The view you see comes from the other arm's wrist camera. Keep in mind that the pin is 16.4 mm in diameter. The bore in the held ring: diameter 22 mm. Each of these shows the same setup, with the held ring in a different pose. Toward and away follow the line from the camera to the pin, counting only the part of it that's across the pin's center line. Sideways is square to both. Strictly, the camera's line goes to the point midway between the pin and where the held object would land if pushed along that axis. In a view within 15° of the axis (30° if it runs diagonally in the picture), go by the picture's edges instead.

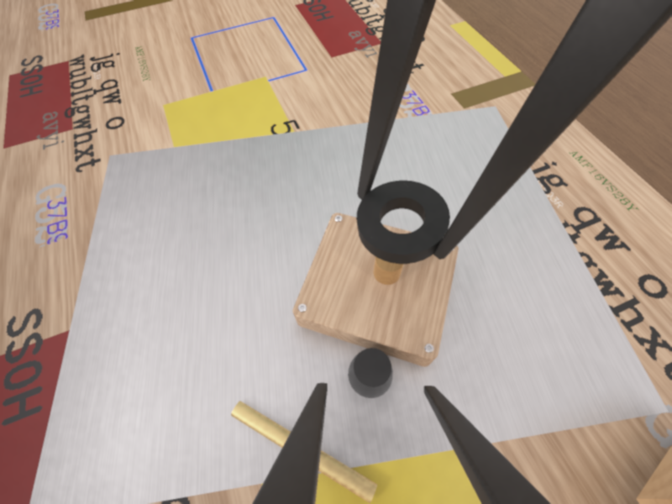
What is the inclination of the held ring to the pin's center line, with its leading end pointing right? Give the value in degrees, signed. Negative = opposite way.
6.2

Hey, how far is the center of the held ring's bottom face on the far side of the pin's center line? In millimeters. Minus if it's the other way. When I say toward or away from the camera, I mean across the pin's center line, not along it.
6.1
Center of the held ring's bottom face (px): (401, 225)
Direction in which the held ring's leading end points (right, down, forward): [0.13, 0.51, 0.85]

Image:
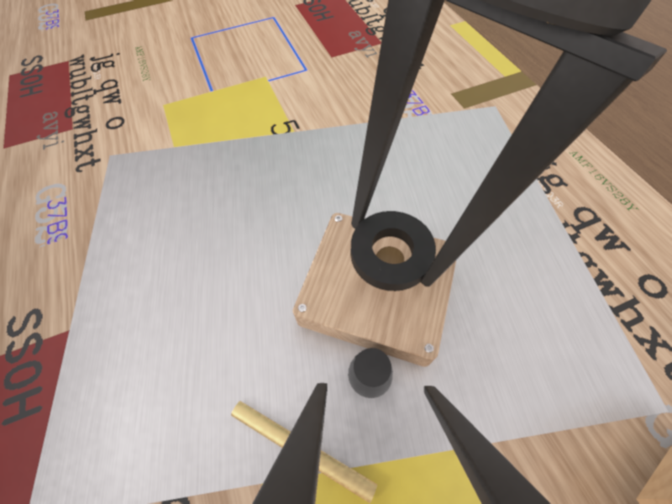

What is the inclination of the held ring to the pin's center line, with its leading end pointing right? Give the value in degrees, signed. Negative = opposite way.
0.0

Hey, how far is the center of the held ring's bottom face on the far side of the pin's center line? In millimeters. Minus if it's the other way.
0.0
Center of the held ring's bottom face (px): (391, 253)
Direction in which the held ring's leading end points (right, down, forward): [0.03, 0.49, 0.87]

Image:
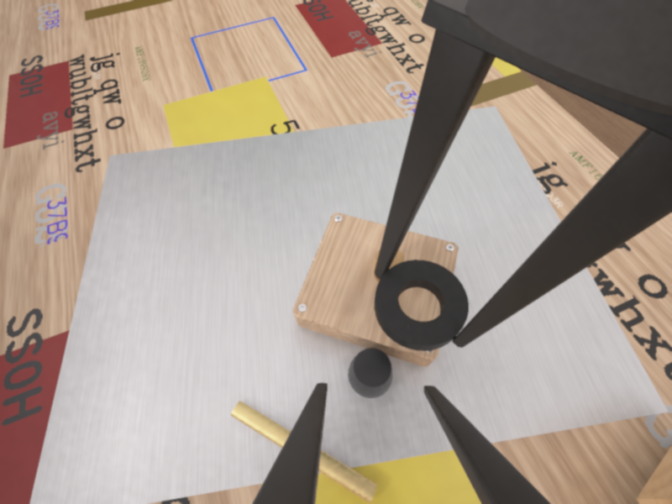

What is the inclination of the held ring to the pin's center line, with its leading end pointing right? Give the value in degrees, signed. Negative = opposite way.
1.6

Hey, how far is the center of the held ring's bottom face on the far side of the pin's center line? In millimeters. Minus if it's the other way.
-24.2
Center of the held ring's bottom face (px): (418, 306)
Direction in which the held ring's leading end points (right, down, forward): [0.05, 0.51, 0.86]

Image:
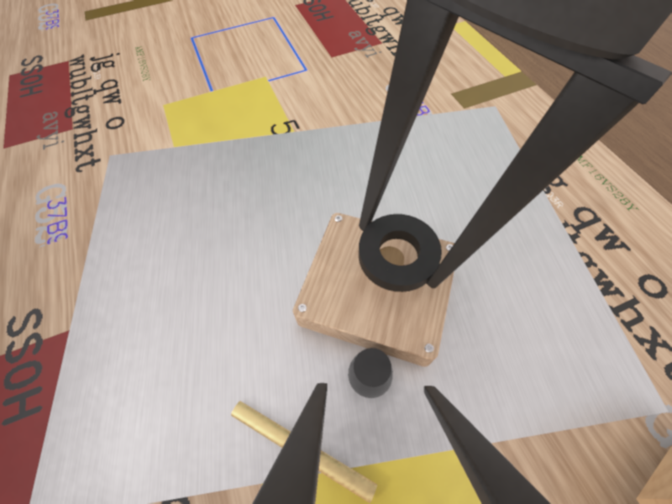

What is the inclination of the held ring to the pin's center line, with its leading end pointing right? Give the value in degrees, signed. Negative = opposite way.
0.0

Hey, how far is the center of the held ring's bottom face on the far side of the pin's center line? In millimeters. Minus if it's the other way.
3.0
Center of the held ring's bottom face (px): (397, 255)
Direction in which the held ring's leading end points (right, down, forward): [0.03, 0.49, 0.87]

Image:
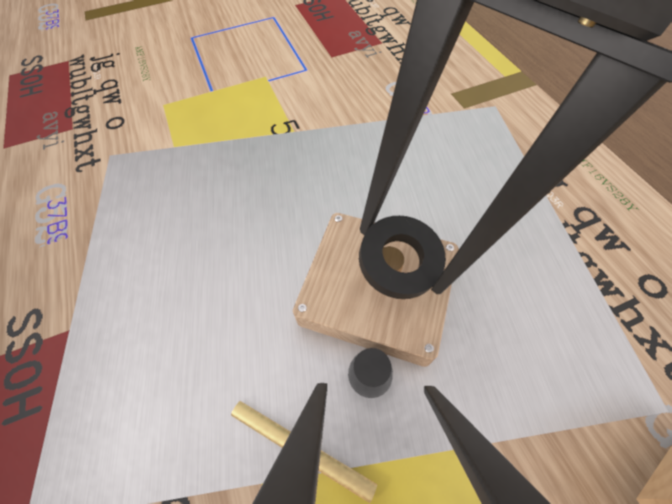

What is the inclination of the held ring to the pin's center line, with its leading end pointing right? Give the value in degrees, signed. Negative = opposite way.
-7.0

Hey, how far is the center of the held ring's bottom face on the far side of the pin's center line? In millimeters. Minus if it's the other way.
-2.6
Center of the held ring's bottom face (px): (399, 259)
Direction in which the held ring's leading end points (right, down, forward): [-0.07, 0.41, 0.91]
